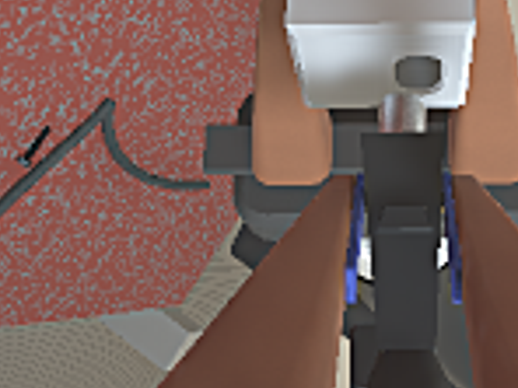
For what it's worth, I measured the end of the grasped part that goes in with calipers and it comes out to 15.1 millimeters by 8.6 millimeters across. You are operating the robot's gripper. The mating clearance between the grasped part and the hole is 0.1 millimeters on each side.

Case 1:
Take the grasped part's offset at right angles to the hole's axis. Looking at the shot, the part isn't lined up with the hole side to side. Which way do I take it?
Right
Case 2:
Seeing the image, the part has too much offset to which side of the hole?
The left
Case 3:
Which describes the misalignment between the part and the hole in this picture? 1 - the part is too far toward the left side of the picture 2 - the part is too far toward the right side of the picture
1
